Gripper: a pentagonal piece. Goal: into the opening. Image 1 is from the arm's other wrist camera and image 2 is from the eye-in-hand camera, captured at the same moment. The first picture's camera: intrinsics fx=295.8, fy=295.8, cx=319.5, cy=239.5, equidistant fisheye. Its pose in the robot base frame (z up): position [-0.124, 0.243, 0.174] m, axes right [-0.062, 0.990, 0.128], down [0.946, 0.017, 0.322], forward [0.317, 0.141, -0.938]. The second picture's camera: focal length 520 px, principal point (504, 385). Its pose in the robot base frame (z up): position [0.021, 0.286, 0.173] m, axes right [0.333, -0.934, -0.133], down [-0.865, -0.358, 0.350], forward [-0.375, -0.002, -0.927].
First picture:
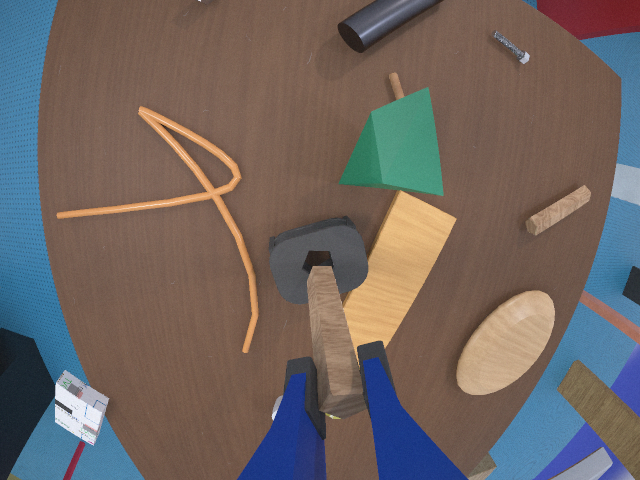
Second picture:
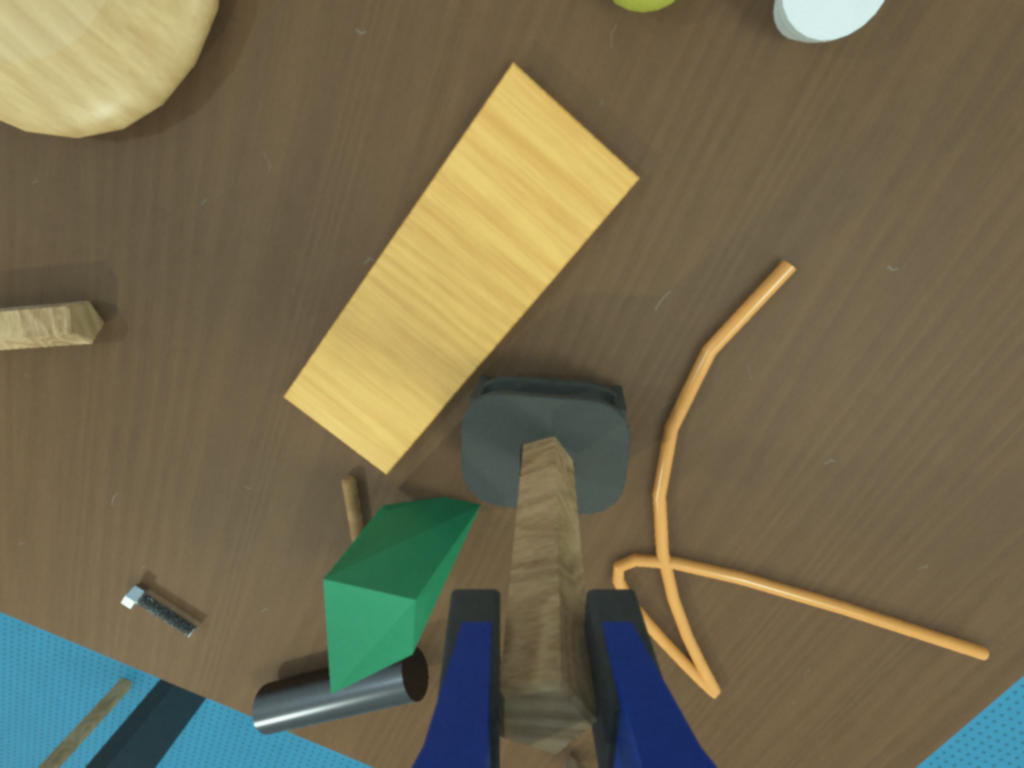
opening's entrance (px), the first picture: (318, 264)
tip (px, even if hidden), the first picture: (321, 276)
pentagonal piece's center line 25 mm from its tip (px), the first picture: (326, 301)
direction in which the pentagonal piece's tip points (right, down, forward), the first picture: [-0.08, -0.35, 0.93]
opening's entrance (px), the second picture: (544, 462)
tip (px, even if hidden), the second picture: (545, 458)
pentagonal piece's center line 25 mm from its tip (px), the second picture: (544, 503)
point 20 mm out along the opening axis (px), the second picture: (540, 496)
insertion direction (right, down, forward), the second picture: [0.13, -0.35, 0.93]
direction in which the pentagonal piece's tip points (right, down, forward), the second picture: [0.08, -0.34, 0.94]
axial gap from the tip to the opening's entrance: 6.1 mm
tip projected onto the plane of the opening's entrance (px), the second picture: (546, 449)
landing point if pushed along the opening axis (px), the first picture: (320, 271)

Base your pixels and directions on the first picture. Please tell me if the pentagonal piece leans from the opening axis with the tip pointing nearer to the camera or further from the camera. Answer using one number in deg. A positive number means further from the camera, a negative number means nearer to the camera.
-0.9

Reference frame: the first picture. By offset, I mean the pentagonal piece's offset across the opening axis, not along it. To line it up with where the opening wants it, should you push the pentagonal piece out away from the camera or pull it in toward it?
Pull in

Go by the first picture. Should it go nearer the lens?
Yes

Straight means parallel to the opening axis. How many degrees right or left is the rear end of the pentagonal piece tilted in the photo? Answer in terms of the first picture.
3.1° left.

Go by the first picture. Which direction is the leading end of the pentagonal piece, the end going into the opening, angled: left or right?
right

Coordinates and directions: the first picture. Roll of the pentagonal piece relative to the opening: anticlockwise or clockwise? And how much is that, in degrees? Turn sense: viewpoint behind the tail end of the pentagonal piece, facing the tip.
anticlockwise, 1.8 degrees

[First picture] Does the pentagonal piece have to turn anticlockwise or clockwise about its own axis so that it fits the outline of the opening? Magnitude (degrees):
clockwise, 1.8 degrees
